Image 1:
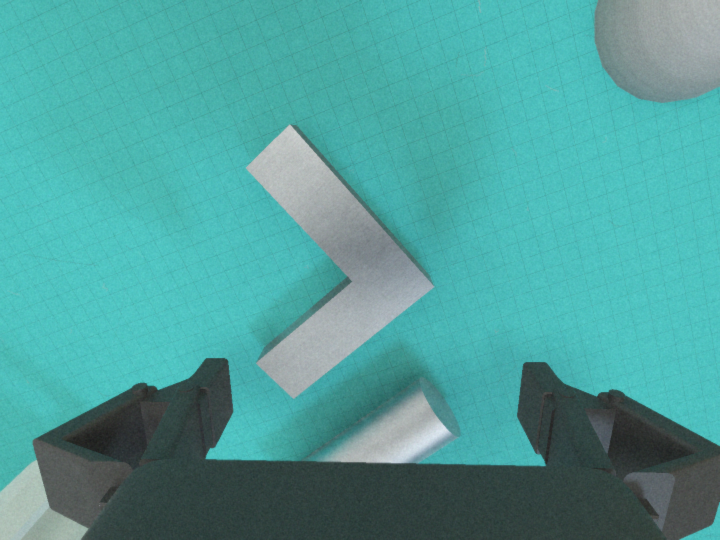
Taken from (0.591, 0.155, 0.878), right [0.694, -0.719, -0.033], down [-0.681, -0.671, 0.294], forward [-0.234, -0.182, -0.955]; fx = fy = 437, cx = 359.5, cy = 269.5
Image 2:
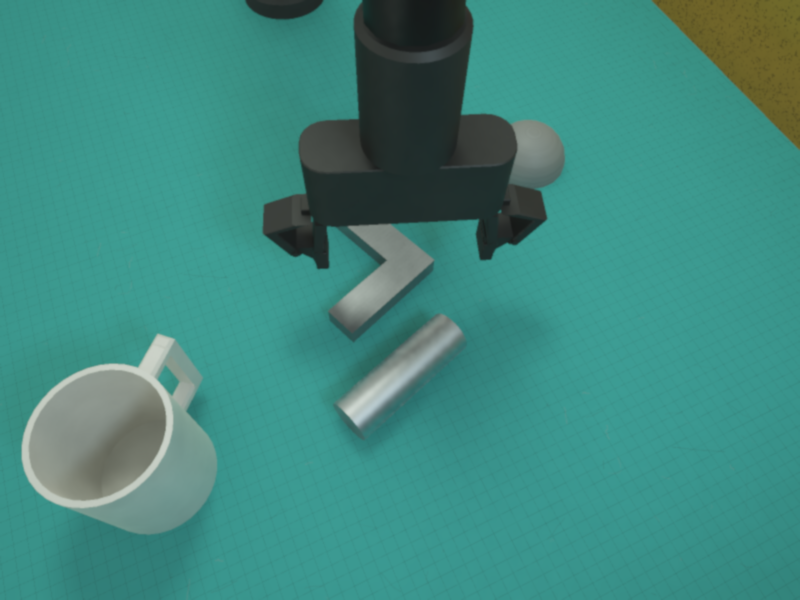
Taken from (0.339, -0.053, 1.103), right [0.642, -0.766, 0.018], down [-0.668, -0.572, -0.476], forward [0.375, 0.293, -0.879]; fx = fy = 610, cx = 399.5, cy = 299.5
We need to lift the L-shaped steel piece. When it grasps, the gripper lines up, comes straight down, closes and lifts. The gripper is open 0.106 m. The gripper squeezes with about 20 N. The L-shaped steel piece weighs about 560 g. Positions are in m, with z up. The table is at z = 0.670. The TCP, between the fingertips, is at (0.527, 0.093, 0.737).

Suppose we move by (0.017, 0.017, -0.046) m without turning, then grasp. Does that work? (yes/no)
no

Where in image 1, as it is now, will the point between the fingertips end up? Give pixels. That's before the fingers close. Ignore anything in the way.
(374, 285)

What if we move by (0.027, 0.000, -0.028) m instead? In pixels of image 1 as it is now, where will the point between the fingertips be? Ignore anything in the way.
(419, 309)

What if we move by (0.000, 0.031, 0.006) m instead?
(308, 340)

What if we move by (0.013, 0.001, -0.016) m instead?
(394, 344)

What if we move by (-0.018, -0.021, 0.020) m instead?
(379, 492)
